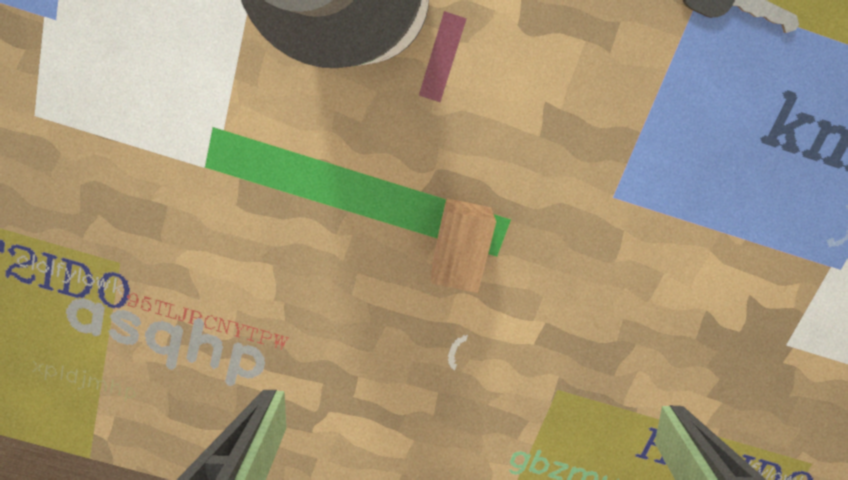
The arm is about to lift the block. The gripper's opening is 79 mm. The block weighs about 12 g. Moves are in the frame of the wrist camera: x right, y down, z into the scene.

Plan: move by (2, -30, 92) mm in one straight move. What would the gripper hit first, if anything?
Nothing

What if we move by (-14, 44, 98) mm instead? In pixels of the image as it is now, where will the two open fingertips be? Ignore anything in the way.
(310, 449) and (517, 458)

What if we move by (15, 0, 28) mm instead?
(367, 377) and (669, 389)

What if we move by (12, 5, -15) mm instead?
(330, 457) and (753, 474)
